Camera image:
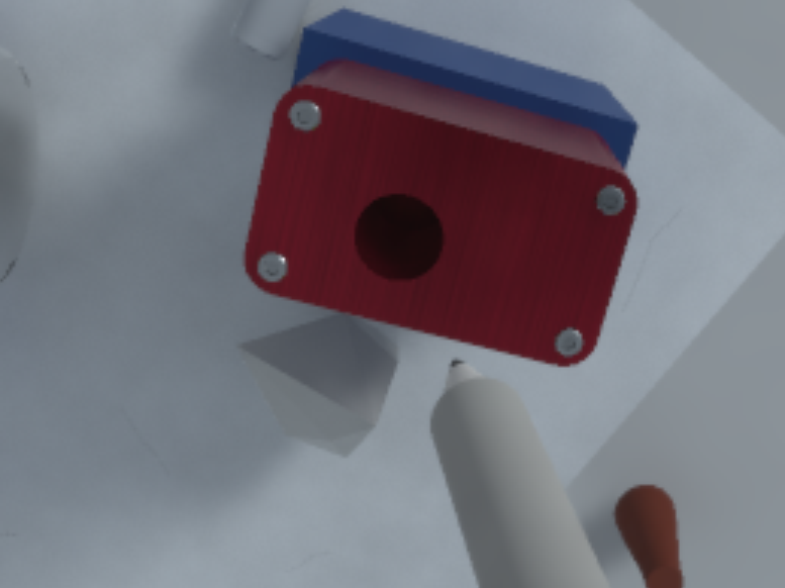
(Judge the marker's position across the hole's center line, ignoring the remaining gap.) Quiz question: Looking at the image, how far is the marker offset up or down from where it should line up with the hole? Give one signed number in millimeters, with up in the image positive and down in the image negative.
-10 mm
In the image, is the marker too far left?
No
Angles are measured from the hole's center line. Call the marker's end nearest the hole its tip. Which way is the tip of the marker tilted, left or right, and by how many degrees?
Left, 10 degrees
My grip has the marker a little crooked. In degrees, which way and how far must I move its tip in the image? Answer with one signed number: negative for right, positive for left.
-10°
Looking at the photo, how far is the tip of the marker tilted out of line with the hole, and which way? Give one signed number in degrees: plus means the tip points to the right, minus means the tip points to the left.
-10°
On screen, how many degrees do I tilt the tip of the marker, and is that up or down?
7°, down
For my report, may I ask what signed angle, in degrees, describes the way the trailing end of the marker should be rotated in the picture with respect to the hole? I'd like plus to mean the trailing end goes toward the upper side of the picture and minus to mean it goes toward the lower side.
+7°
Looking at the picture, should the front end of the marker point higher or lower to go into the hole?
lower
